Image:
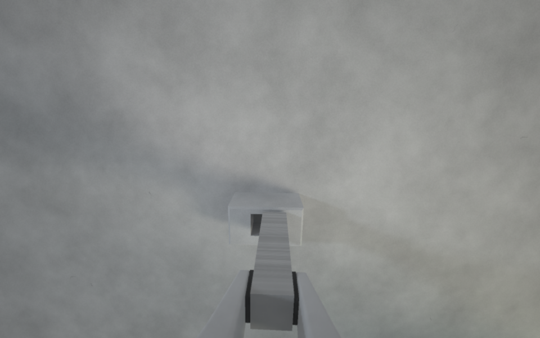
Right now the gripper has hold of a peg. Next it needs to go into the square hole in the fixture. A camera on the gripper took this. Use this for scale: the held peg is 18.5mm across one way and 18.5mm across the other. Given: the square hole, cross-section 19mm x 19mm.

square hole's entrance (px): [262, 225]
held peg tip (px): [274, 222]
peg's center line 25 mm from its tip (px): [273, 239]
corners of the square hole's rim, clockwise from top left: [250, 214], [274, 214], [274, 236], [250, 235]
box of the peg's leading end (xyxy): [262, 211, 286, 233]
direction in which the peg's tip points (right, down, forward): [0.03, -0.23, 0.97]
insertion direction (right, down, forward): [0.01, -0.23, 0.97]
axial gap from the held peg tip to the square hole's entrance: 1.5 mm
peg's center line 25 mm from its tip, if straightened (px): [274, 239]
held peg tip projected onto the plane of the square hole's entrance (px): [274, 222]
